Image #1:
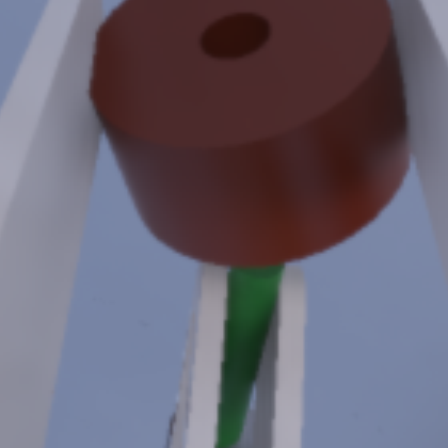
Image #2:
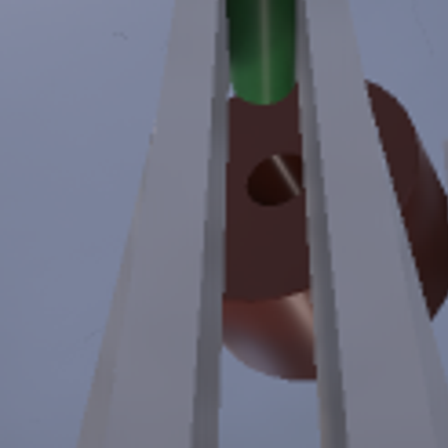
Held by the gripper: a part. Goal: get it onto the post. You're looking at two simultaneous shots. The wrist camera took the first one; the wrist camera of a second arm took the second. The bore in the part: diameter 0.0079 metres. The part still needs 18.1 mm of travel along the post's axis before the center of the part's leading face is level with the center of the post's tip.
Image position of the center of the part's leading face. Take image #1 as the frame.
[270, 157]
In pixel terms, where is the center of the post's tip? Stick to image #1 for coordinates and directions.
[258, 258]
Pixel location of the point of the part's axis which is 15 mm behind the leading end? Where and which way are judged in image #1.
[243, 64]
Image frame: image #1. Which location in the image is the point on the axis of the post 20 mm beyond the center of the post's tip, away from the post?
[284, 141]
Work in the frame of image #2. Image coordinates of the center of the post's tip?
[263, 78]
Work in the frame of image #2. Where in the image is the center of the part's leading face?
[277, 179]
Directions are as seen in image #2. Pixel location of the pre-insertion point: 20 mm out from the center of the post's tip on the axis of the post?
[265, 181]
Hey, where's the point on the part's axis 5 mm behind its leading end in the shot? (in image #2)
[292, 203]
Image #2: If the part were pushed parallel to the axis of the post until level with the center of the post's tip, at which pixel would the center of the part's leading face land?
[277, 85]
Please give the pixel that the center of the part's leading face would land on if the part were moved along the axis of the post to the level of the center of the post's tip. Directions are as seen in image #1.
[247, 263]
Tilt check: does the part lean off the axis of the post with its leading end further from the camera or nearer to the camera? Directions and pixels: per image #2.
Further
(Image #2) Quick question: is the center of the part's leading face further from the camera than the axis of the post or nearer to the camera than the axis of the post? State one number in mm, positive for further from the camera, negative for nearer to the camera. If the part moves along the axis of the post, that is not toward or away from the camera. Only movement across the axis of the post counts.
-1
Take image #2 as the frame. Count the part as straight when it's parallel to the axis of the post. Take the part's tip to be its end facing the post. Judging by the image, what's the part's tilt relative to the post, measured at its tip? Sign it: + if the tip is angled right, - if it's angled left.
-21°
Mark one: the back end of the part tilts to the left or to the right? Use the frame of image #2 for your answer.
right
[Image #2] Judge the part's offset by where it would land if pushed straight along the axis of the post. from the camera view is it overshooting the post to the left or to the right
to the right
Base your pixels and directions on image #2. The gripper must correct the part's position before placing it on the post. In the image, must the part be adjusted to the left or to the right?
To the left
